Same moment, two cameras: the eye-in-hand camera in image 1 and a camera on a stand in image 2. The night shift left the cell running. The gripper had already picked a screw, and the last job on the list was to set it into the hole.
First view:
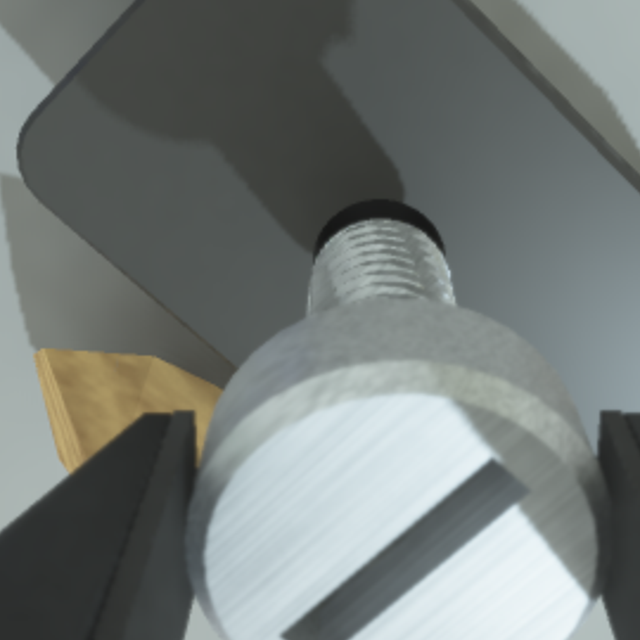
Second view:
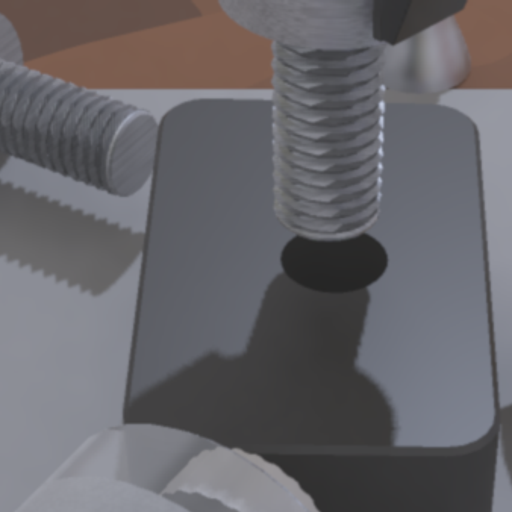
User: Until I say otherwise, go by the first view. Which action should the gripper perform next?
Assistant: Shift the screw 2 mm farther from the camera. Then push it straight in.
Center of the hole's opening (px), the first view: (379, 262)
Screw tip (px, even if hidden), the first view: (379, 280)
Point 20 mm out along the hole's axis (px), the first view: (380, 319)
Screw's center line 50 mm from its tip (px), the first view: (397, 508)
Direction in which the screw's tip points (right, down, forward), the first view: [-0.02, -0.33, 0.94]
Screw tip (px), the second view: (327, 212)
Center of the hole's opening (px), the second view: (334, 259)
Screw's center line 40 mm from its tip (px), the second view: (329, 14)
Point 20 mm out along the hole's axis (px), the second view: (334, 171)
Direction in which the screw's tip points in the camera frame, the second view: [-0.06, 0.71, 0.70]
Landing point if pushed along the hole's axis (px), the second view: (326, 263)
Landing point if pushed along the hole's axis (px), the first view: (379, 250)
